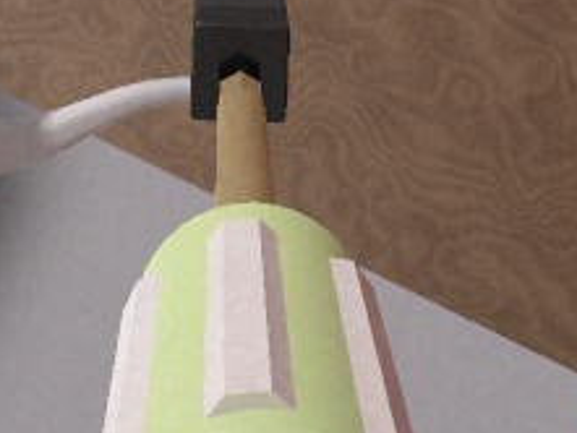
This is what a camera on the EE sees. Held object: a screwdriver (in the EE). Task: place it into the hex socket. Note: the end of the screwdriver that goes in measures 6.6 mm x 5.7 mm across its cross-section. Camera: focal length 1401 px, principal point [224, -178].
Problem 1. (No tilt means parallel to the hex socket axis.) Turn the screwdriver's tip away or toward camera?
toward
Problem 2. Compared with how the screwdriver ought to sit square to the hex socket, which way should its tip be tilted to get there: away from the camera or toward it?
Toward it
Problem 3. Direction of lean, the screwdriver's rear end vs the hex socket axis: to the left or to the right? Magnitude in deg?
0°
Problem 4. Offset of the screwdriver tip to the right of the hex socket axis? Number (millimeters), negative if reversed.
-0.1
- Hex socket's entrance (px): [239, 74]
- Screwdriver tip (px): [239, 92]
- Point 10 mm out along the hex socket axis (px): [240, 99]
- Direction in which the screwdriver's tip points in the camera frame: [0.00, -0.07, 1.00]
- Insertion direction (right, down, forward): [0.00, -0.18, 0.98]
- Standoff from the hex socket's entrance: 7.5 mm
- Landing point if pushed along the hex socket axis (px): [239, 74]
